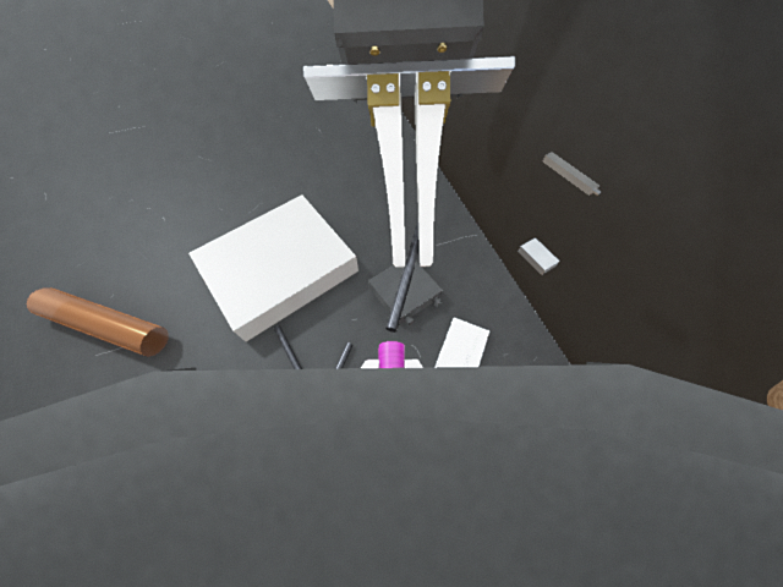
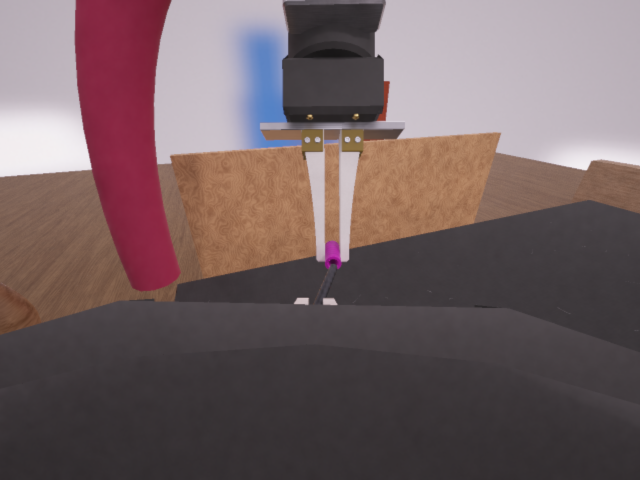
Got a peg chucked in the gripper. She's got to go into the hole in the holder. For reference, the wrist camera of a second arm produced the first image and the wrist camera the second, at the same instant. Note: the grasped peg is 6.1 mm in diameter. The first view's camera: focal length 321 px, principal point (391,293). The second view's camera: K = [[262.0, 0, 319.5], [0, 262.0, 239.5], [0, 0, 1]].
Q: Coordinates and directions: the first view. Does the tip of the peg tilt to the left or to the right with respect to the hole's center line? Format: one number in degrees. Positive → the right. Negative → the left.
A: -16

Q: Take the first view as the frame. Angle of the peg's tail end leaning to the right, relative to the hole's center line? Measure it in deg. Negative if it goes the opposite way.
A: 16

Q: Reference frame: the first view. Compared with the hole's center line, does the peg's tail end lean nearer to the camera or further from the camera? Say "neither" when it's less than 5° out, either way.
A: neither

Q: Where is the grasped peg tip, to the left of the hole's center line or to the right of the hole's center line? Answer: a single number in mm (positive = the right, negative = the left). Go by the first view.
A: 0.0

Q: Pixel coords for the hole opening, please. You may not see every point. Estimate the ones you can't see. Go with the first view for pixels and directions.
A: (391,345)

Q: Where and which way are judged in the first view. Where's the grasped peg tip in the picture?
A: (391,329)

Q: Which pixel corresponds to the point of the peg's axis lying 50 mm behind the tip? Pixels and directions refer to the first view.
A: (413,252)

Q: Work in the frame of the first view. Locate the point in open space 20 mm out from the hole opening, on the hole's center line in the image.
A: (391,310)

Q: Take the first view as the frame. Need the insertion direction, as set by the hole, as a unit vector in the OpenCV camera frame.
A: [0.01, 0.88, -0.47]

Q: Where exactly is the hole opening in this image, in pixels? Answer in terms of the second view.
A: (333,263)

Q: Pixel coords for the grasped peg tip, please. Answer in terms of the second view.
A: (333,267)

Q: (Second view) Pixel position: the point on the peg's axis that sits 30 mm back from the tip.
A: (323,293)

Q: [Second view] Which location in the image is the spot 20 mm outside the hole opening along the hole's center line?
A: (334,279)

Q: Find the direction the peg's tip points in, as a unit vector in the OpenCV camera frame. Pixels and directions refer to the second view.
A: [0.27, -0.47, 0.84]

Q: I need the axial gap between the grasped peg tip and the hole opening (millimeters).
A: 8.0 mm

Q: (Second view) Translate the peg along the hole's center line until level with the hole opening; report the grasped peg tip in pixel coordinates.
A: (333,261)

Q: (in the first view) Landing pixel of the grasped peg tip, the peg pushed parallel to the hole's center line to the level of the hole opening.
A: (391,344)
